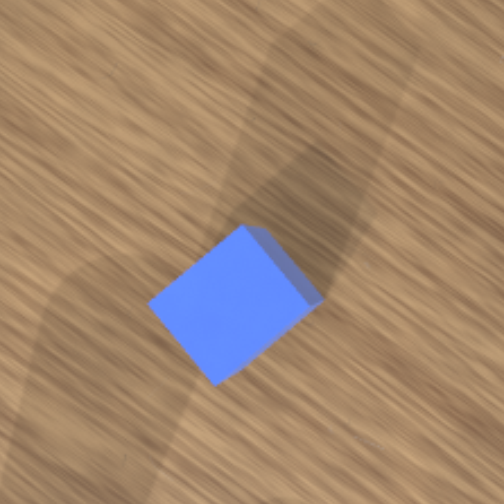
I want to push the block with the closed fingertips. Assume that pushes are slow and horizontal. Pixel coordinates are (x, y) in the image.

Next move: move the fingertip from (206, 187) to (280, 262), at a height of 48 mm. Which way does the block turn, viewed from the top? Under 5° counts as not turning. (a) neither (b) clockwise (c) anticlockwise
b
